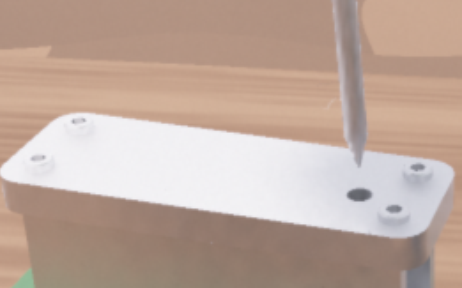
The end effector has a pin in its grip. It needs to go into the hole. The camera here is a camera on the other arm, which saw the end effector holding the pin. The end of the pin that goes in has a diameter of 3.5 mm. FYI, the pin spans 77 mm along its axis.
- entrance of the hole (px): (359, 194)
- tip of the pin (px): (358, 166)
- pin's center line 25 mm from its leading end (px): (345, 8)
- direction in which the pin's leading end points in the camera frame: [0.04, 0.89, 0.45]
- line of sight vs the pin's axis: 64.1°
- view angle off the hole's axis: 59.8°
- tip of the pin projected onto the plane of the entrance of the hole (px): (359, 197)
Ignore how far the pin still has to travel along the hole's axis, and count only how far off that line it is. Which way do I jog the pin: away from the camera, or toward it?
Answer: away
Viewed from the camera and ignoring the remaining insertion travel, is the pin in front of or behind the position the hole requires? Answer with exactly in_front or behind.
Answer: in_front
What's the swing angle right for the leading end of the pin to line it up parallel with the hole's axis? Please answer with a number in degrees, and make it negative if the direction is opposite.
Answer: -3.4
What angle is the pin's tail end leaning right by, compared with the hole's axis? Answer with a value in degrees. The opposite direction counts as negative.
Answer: -3.4
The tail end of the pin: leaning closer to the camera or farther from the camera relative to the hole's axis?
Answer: farther
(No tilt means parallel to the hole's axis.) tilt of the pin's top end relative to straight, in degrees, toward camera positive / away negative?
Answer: -3.0°
